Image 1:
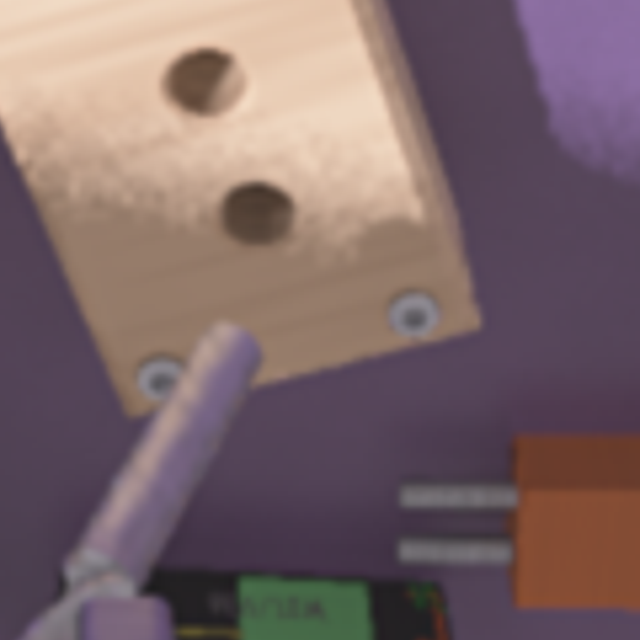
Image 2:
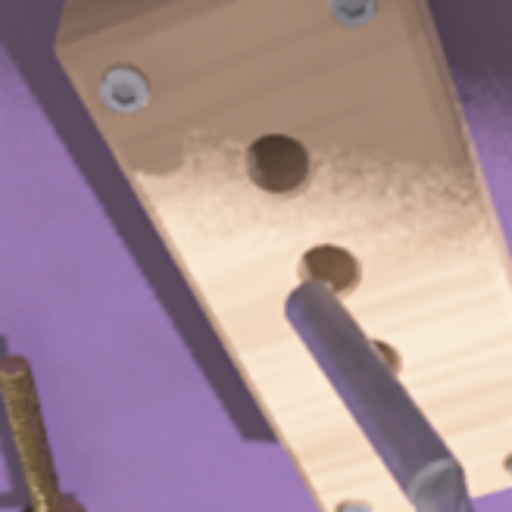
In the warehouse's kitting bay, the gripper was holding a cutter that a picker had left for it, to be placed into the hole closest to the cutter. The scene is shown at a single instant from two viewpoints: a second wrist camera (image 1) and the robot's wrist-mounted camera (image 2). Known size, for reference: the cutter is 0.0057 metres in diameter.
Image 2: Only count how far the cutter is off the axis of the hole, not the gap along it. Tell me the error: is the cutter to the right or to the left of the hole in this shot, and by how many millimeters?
To the right, 3.0 millimeters
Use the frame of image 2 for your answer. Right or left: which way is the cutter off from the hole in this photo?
It's off to the right.
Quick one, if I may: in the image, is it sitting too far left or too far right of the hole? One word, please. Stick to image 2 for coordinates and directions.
right
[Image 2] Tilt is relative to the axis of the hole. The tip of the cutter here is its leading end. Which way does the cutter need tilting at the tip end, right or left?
Right
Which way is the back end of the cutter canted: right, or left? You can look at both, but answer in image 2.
It's canted right.
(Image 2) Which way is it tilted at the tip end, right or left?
left
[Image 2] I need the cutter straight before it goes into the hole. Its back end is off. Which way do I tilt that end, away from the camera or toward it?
Away from the camera.
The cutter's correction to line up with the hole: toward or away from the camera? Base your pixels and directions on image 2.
Toward
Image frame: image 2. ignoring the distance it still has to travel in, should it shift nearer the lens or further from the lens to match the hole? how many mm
nearer the lens, 1.7 mm
